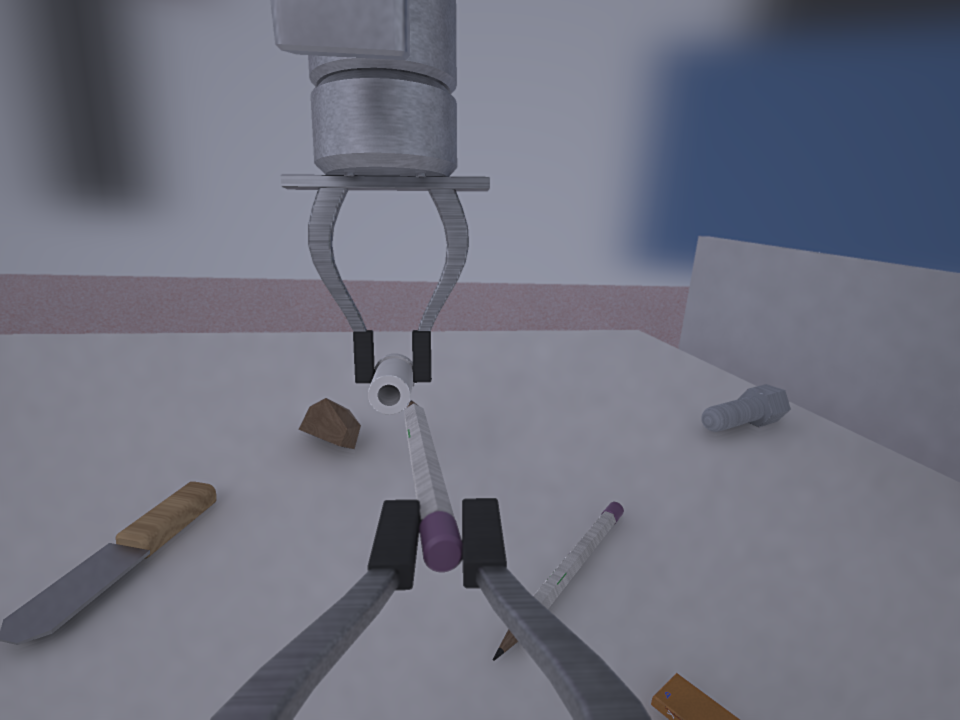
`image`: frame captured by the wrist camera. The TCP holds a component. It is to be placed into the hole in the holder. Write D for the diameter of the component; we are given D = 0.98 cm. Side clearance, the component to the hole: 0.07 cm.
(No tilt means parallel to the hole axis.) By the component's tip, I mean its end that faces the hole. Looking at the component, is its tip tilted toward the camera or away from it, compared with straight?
away
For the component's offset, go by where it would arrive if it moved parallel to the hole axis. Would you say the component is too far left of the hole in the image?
No
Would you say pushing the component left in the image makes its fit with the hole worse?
No
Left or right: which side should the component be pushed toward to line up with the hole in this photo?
left
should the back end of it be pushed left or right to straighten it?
left
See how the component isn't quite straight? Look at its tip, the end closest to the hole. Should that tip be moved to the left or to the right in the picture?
Right
